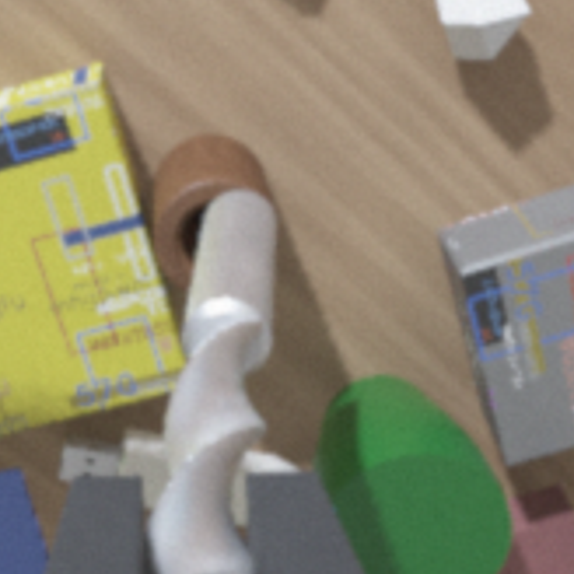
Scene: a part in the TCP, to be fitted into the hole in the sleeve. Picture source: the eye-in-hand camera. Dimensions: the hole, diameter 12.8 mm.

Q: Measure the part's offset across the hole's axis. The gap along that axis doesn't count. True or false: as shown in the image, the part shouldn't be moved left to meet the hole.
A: False
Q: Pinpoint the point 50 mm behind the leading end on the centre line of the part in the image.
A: [225, 350]
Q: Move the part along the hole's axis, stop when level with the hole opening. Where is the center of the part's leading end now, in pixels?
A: [236, 200]
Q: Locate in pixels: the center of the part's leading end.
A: [240, 223]
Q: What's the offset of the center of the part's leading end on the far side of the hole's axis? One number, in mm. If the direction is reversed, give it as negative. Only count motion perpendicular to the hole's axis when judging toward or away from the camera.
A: -7
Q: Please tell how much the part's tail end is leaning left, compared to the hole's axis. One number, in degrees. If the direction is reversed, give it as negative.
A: 6
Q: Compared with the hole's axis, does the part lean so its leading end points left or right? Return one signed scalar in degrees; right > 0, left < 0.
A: 6
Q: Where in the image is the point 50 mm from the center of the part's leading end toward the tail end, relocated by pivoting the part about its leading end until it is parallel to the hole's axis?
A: [264, 349]
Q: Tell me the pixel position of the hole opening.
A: [216, 241]
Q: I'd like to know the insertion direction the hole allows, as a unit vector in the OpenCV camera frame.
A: [-0.02, -0.49, 0.87]
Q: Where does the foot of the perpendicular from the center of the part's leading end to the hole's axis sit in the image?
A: [220, 265]
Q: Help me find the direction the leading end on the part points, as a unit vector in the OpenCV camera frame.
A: [0.08, -0.50, 0.86]
